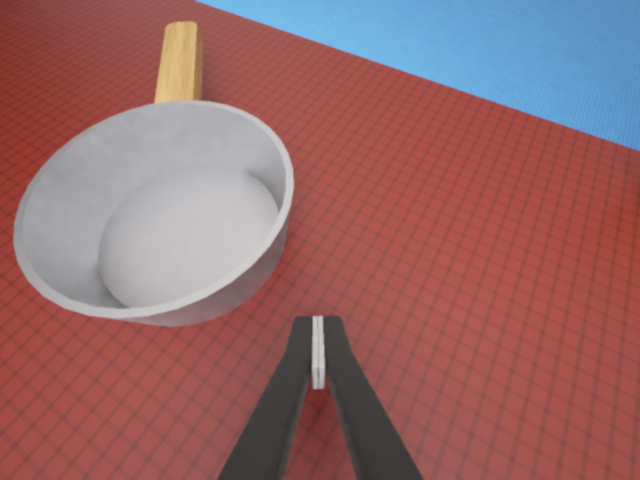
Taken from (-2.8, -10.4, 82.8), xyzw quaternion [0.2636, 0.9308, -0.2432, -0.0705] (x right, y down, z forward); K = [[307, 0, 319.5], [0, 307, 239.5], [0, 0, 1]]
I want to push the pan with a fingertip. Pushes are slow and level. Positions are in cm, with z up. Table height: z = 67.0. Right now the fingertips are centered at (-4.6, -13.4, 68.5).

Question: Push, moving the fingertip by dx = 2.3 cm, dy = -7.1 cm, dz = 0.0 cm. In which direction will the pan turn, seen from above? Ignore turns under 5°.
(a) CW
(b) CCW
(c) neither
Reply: c

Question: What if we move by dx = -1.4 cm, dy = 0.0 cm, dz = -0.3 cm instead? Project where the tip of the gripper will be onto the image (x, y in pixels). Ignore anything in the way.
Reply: (342, 311)

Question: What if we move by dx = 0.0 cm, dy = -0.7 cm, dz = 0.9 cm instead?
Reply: (310, 307)

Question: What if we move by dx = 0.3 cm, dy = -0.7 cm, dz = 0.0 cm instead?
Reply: (304, 314)
